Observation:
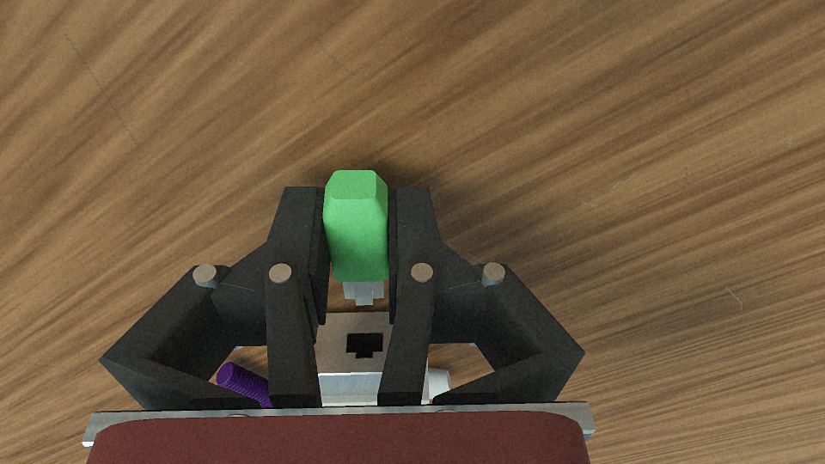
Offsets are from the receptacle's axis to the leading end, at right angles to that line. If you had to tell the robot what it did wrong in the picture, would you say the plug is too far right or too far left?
I'd say it's too far right.

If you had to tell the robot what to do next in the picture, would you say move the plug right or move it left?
I'd say move it left.

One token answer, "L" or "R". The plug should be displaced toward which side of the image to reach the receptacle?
L

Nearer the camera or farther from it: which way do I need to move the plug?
Nearer the camera.

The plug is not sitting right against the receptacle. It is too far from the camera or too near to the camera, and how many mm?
Too far from the camera, by 1.9 mm.

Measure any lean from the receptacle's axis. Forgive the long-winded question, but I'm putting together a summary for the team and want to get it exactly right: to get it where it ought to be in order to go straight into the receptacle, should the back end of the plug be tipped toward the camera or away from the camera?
Away

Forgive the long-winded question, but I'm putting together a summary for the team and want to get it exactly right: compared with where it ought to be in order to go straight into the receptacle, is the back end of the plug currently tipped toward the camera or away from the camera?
Toward

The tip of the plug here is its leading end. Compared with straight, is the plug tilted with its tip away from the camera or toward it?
It's tilted with its tip away from the camera.
